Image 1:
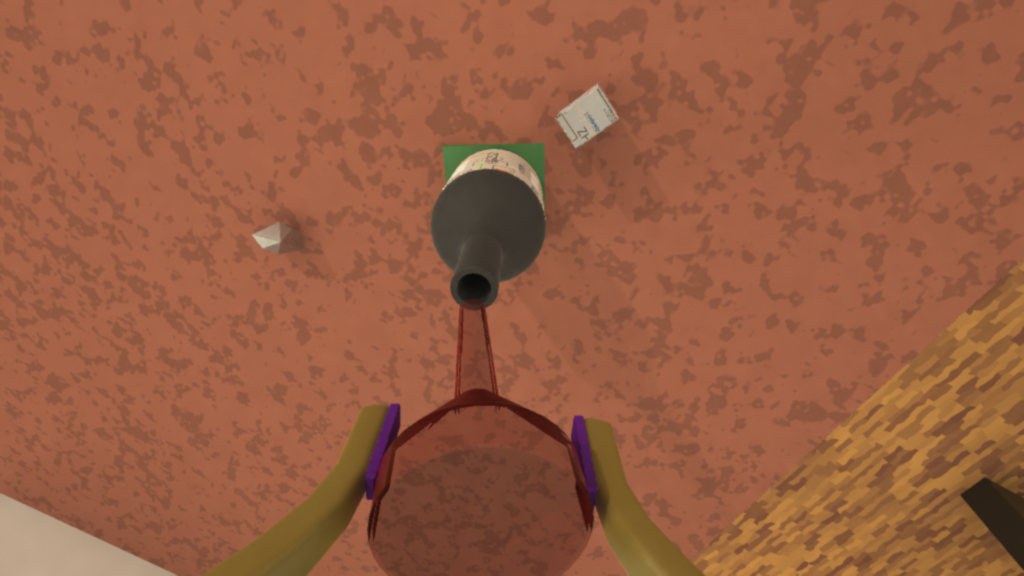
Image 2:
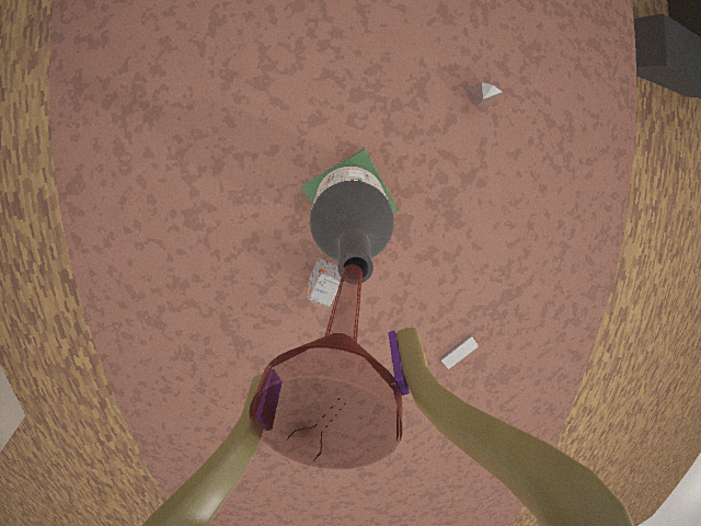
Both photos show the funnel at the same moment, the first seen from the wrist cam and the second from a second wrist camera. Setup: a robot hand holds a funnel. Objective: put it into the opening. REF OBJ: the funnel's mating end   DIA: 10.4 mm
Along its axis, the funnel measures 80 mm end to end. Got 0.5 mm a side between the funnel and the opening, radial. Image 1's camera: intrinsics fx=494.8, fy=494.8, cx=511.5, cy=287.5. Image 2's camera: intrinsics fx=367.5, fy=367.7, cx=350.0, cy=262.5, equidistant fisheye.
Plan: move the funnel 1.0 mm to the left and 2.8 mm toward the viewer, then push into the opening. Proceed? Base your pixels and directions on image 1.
Not yet. Swing the funnel's rear end 7° to the left, pivoting on its leading end. Then make that move, and slide it straight in.
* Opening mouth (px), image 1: (474, 289)
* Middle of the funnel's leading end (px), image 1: (472, 310)
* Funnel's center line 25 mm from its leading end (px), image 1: (474, 353)
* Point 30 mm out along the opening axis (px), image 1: (463, 334)
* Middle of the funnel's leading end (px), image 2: (352, 273)
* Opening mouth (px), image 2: (355, 268)
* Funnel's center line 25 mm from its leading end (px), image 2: (346, 306)
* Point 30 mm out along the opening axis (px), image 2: (358, 302)
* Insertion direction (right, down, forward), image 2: [-0.02, -0.40, 0.91]
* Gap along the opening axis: 9.8 mm
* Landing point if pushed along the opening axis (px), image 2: (352, 263)
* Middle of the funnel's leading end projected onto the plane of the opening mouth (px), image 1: (475, 297)
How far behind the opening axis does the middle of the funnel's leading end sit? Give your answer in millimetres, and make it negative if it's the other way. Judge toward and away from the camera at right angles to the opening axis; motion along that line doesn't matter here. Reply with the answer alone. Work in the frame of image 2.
-2.6
